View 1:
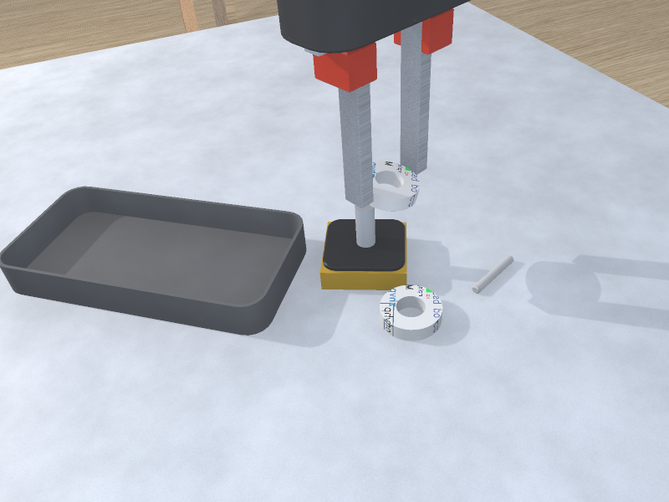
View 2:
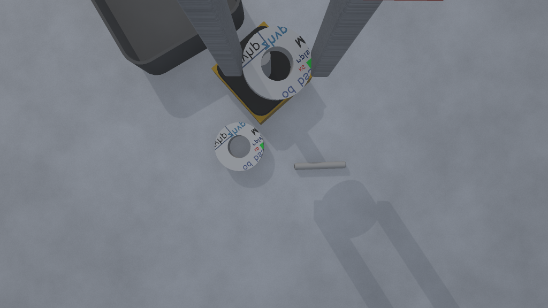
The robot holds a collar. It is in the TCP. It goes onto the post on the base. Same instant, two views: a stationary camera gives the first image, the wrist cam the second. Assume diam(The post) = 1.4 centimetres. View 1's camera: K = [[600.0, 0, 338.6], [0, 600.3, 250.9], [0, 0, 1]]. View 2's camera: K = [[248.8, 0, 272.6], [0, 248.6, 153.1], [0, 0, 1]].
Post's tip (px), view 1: (364, 205)
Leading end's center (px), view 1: (386, 192)
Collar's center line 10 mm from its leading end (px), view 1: (389, 180)
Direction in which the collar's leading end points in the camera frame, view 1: [-0.13, 0.73, 0.67]
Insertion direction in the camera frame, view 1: [0.06, 0.76, 0.64]
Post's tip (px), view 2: (260, 55)
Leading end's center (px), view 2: (275, 66)
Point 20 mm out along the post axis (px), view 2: (258, 43)
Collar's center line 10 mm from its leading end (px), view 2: (277, 64)
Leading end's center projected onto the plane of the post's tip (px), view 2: (275, 72)
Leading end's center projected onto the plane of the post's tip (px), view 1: (386, 206)

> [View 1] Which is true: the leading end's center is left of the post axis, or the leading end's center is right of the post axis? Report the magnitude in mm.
Right, 15.7 mm

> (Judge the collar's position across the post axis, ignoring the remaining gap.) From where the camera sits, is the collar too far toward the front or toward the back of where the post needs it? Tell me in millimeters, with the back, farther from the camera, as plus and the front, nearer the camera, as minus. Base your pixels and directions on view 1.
-1.0 mm

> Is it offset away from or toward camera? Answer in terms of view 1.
Toward

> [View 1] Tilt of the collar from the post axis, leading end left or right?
Left

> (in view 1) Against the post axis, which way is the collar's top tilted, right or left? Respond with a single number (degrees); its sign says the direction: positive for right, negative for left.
11.0

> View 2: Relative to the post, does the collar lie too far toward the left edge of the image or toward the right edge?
It lies too far toward the right edge.

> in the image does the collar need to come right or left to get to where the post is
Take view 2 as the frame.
left

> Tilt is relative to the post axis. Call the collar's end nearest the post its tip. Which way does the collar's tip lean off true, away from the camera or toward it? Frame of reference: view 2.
Away
